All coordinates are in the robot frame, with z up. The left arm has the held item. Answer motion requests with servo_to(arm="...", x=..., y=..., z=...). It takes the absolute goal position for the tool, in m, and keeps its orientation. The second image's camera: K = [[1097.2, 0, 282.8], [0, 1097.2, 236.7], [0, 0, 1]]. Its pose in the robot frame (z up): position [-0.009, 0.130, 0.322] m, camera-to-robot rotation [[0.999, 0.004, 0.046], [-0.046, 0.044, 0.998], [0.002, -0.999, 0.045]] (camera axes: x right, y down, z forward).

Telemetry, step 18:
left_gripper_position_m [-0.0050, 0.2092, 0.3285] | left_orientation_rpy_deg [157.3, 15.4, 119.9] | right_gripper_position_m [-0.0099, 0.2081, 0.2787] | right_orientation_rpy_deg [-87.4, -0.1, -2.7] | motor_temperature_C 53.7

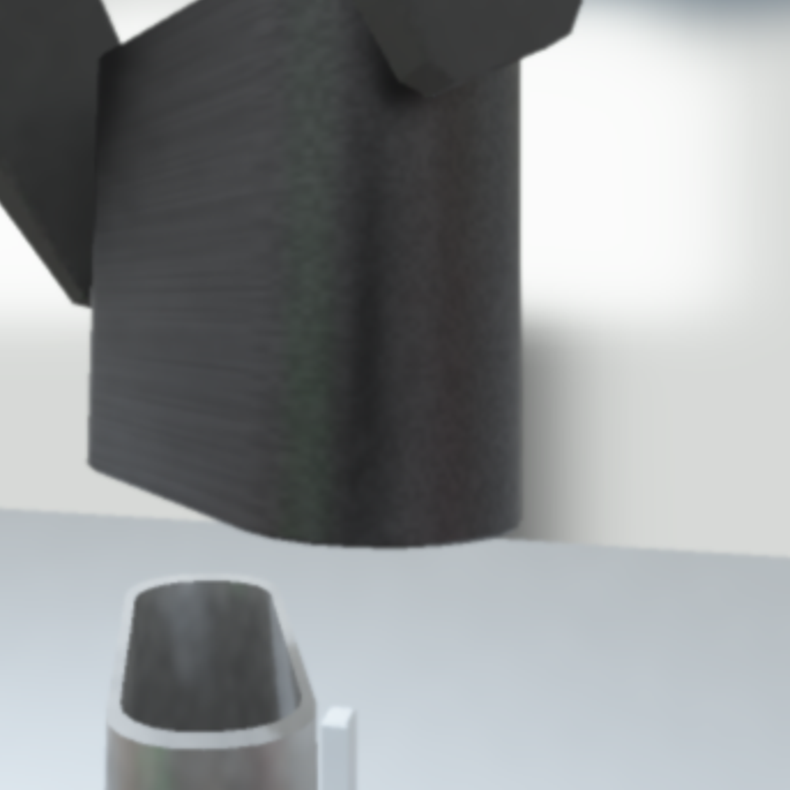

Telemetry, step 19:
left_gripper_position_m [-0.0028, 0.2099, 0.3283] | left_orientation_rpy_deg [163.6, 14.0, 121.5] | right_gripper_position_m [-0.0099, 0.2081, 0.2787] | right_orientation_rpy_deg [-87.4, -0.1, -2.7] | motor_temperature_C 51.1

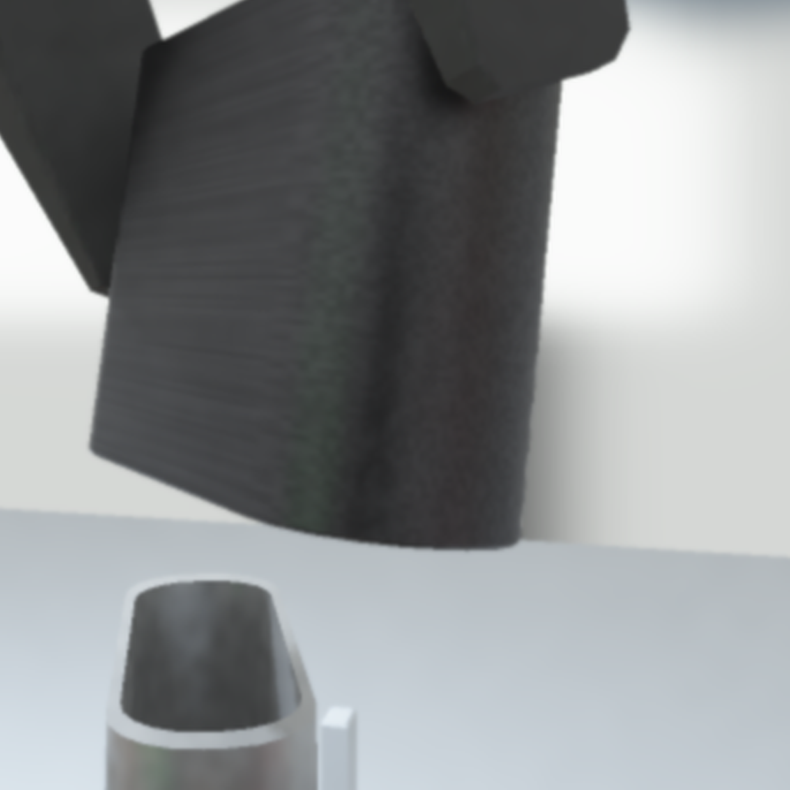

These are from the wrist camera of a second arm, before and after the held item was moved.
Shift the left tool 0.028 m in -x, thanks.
servo_to(arm="left", x=-0.0308, y=0.2099, z=0.3283)
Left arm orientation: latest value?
[163.6, 14.0, 121.5]
